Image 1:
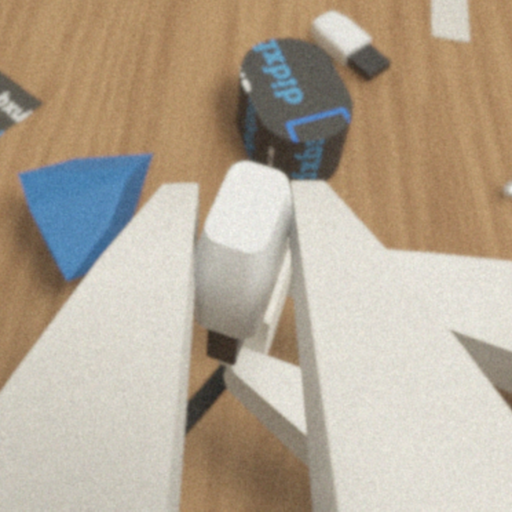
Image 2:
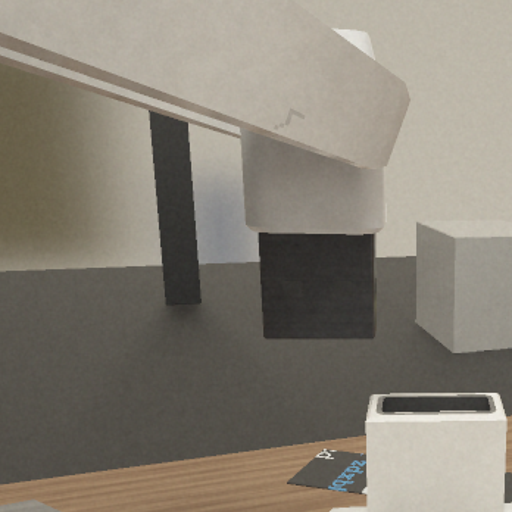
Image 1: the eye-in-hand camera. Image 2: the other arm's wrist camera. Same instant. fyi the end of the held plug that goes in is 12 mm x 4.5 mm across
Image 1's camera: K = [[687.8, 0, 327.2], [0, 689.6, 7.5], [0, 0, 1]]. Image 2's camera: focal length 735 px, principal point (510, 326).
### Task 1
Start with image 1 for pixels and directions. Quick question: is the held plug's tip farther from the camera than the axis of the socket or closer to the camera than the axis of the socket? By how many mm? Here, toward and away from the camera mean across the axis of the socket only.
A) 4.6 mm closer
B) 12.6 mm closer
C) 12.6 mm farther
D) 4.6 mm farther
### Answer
B
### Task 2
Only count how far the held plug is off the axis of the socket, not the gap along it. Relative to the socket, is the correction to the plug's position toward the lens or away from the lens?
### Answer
Away from the lens
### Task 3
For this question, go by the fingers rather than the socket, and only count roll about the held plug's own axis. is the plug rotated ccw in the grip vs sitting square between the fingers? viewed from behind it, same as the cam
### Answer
no
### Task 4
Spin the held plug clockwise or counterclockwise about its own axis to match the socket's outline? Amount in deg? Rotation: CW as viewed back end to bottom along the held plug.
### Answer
0°
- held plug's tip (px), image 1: (235, 321)
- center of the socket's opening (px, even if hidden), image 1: (261, 270)
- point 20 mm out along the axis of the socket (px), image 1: (271, 207)
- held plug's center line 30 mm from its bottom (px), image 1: (247, 213)
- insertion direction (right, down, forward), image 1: [-0.14, 0.73, 0.67]
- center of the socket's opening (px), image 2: (436, 404)
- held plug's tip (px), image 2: (322, 334)
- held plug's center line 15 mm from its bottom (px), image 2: (317, 200)
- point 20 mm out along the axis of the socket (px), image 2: (438, 234)
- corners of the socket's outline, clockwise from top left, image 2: (383, 397), (487, 396), (491, 411), (381, 413)
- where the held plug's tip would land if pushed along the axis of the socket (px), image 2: (324, 404)
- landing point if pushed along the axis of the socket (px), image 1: (232, 344)
